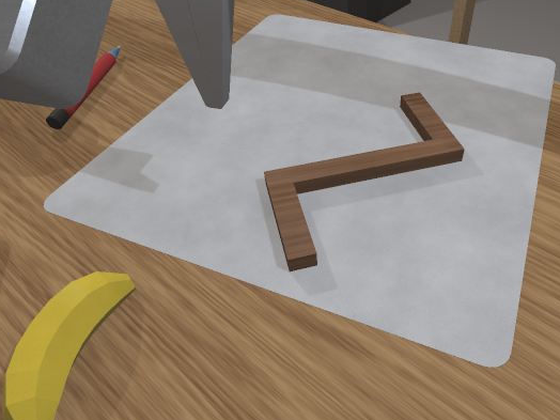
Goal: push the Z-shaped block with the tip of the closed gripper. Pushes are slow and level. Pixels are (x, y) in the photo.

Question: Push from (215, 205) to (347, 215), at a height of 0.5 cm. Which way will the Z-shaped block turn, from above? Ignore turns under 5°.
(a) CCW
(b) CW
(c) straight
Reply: a
